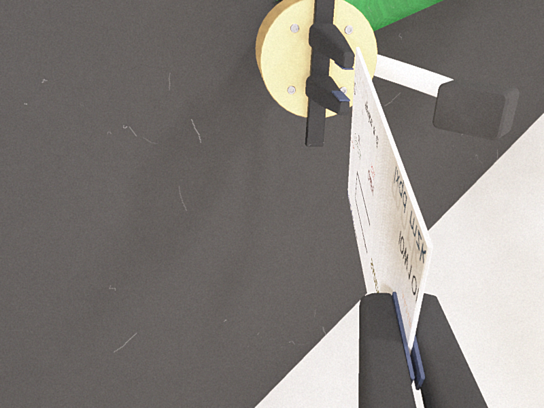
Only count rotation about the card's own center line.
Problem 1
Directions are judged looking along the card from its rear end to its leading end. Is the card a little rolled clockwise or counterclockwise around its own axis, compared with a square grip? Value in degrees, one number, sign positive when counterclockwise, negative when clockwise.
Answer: 3
